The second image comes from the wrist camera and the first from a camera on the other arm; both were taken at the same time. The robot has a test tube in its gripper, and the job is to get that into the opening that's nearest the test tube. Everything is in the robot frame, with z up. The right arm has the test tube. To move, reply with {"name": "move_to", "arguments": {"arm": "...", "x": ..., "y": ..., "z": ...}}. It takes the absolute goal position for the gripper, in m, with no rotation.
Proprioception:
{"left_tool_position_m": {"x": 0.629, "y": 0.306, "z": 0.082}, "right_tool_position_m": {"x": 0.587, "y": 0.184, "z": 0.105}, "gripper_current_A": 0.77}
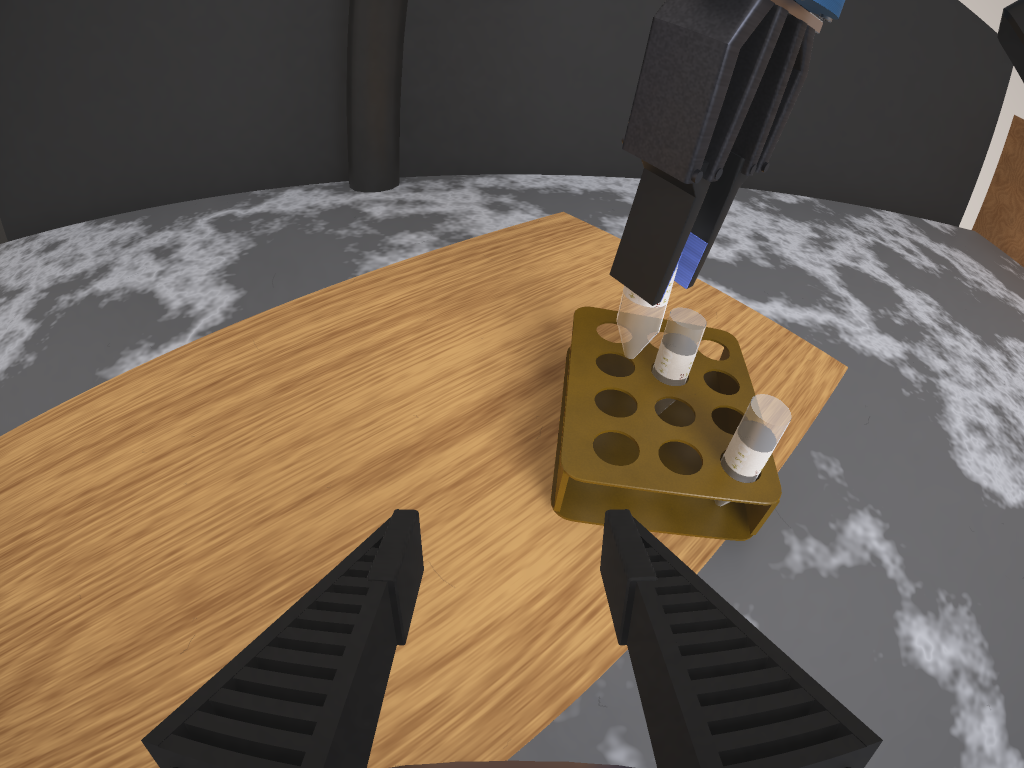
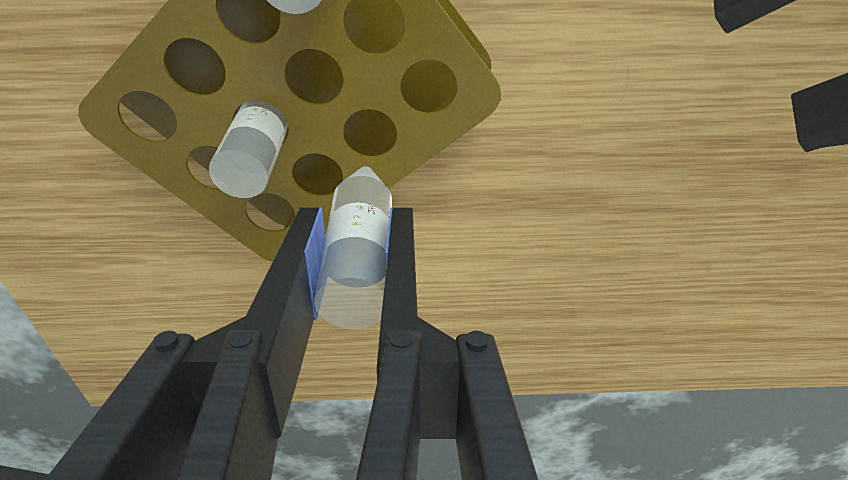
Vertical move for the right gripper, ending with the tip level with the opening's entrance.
{"name": "move_to", "arguments": {"arm": "right", "x": 0.587, "y": 0.184, "z": 0.075}}
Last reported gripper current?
0.77 A
